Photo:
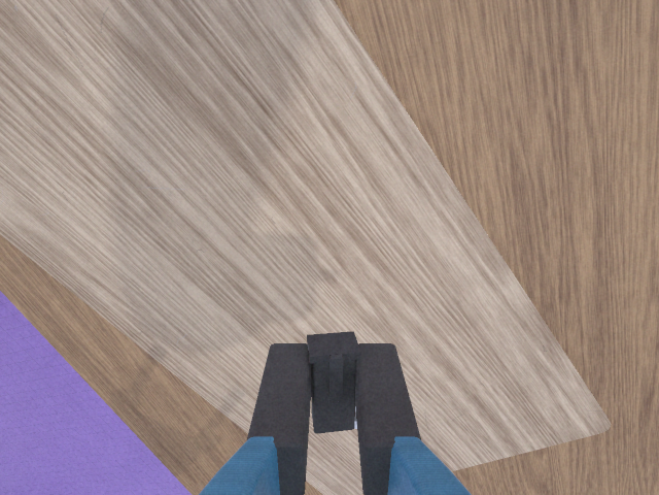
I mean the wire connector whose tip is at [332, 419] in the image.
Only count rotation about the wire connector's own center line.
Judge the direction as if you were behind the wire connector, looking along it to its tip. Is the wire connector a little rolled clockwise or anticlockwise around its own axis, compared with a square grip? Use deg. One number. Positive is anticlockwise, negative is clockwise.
8

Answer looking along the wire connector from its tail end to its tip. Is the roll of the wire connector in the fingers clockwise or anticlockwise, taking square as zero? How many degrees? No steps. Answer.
8° anticlockwise

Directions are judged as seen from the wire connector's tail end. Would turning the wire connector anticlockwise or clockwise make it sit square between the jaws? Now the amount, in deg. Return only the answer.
8° clockwise
